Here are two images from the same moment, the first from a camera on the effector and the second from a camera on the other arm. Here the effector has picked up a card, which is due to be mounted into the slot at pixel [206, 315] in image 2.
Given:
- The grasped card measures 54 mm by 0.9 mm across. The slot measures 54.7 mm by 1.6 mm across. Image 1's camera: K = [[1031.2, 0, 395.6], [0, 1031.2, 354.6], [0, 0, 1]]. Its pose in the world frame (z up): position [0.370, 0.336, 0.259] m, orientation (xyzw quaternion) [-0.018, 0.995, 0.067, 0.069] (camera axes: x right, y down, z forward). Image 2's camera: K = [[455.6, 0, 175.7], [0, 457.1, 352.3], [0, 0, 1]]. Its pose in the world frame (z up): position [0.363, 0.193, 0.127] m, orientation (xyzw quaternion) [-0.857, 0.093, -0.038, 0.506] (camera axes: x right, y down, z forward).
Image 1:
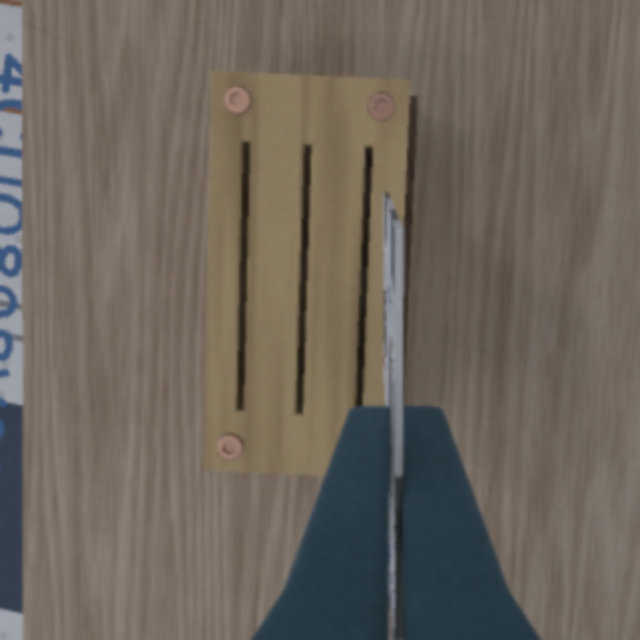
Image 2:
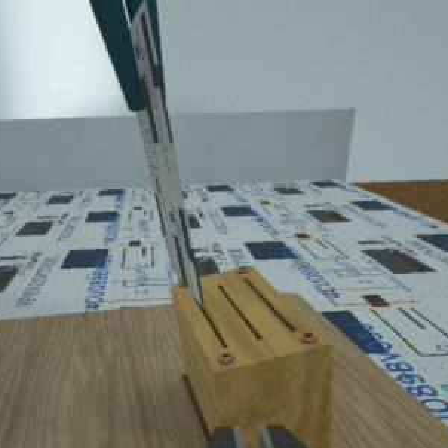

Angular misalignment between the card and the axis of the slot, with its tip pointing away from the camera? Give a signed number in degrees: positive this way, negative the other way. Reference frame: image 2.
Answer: -3.2
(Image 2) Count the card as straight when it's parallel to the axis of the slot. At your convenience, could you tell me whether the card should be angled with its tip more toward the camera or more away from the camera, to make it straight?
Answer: Away
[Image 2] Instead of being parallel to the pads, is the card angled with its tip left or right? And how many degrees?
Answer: 1.4° right
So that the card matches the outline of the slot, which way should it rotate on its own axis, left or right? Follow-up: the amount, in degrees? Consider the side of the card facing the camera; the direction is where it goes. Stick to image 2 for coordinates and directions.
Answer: 2.5° left
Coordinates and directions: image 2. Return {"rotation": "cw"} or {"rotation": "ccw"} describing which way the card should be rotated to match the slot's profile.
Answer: {"rotation": "cw"}
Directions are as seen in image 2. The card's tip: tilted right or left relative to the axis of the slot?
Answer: right
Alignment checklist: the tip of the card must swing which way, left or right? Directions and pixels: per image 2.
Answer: left
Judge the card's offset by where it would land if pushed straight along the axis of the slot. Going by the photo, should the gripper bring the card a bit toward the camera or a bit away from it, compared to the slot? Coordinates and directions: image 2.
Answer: A bit toward the camera, 7.7 mm.
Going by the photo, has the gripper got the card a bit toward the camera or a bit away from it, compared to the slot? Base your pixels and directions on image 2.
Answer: A bit away from the camera, 7.7 mm.
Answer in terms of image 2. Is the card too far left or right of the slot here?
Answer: left
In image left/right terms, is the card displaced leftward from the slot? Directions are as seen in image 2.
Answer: Yes
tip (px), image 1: [386, 333]
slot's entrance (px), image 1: [363, 284]
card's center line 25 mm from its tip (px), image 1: [388, 360]
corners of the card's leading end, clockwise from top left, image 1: [384, 199], [388, 199], [388, 460], [384, 460]
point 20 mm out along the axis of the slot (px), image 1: [360, 291]
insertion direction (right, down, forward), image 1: [0.00, -0.14, 0.99]
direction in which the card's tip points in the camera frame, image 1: [-0.03, -0.20, 0.98]
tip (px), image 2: [185, 284]
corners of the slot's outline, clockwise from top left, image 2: [190, 291], [194, 290], [227, 345], [222, 347]
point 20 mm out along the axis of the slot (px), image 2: [199, 266]
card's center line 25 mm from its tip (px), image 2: [172, 221]
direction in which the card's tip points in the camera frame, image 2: [0.20, 0.87, 0.45]
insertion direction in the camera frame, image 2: [0.17, 0.85, 0.50]
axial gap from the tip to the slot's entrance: 10.8 mm
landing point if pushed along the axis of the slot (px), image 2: [189, 309]
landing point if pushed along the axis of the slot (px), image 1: [387, 327]
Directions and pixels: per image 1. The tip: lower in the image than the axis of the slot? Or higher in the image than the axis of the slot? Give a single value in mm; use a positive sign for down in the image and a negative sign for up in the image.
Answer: 8.8
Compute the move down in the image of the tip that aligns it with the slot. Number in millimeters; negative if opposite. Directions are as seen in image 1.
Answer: -8.8
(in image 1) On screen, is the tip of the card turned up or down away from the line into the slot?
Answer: up
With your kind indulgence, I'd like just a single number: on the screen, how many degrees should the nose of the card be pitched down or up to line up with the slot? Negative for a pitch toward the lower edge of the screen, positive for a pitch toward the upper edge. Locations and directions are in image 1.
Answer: -3.6°
